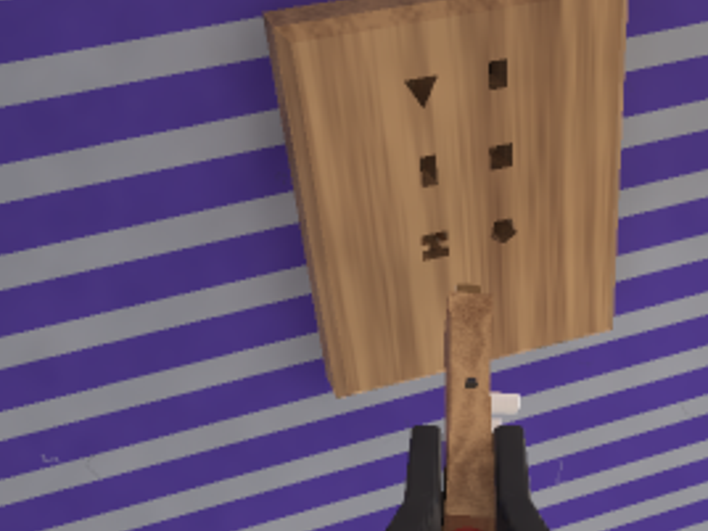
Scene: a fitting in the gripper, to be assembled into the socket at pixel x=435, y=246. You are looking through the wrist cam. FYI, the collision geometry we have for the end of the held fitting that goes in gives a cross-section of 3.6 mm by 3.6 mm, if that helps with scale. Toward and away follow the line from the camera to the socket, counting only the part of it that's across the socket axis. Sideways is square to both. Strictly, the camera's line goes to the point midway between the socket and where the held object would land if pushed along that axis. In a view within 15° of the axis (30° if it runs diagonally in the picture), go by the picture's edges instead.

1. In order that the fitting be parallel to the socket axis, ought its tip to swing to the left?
yes

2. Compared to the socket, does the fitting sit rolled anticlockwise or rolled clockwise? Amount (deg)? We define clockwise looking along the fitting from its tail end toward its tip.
Can't tell exactly from this view: probably between 31 deg clockwise and 1 deg clockwise. I'd look again from closer, or from another side.

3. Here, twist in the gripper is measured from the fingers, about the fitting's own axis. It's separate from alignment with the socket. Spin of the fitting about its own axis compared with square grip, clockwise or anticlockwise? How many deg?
Hard to tell from this view: probably between 18 deg clockwise and 12 deg anticlockwise. I'd look again from closer, or from another side.

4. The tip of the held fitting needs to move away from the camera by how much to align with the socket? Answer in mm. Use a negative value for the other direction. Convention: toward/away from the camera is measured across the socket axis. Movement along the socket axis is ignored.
-5

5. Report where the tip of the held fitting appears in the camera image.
[467, 291]

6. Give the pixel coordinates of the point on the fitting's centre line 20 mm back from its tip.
[467, 387]

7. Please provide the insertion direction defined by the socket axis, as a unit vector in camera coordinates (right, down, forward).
[-0.34, -0.59, 0.73]

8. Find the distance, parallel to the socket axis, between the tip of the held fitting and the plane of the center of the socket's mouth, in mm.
7 mm

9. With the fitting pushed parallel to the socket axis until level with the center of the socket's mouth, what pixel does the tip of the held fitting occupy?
[450, 268]

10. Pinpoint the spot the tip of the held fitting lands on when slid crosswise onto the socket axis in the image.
[451, 268]
